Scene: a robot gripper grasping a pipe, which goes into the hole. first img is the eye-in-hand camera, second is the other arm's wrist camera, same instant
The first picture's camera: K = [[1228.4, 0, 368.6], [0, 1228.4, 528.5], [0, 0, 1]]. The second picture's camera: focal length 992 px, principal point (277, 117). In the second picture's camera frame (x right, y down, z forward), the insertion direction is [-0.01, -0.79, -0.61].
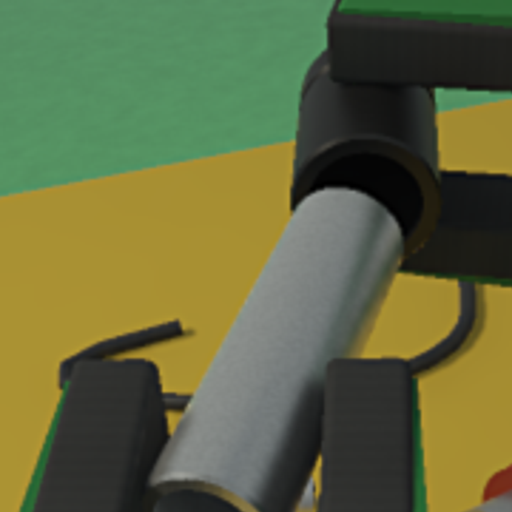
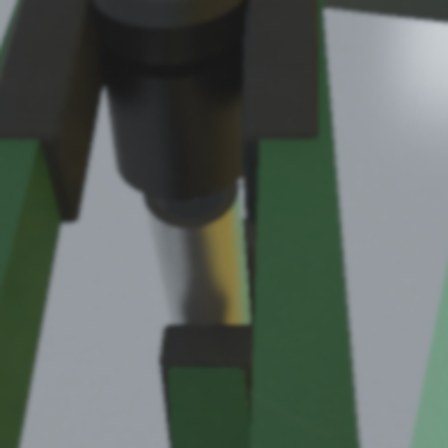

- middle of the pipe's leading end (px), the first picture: (346, 241)
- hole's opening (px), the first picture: (365, 205)
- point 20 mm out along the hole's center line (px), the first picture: (363, 310)
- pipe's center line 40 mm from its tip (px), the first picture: (227, 488)
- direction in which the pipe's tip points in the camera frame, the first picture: [0.25, -0.70, 0.67]
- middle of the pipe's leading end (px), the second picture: (190, 187)
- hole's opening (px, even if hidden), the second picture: (184, 157)
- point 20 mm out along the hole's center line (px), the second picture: (193, 268)
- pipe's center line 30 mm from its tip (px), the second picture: (207, 296)
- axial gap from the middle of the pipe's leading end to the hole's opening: 0.007 m
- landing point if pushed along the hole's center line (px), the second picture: (187, 146)
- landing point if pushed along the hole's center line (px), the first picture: (347, 207)
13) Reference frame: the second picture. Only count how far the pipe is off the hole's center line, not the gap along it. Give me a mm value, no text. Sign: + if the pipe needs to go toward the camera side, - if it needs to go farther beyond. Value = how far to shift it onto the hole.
2
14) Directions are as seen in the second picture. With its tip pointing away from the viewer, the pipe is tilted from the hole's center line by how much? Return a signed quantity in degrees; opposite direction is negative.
-14
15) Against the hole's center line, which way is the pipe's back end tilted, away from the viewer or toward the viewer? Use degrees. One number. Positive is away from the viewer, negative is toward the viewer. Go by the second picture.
14
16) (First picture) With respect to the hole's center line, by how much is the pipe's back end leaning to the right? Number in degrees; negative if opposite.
-14
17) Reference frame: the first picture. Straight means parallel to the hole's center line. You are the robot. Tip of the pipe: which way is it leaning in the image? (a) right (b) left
a
